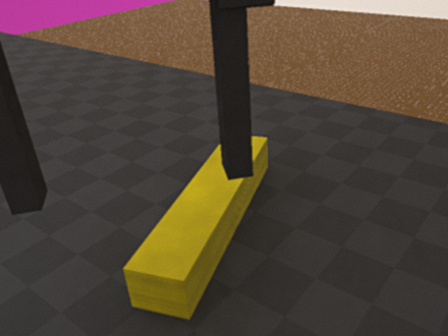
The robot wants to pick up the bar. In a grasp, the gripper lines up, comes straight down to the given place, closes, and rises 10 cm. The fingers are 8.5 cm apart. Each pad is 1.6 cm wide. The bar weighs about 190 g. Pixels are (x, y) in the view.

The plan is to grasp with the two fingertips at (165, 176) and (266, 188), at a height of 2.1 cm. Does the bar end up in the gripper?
Yes
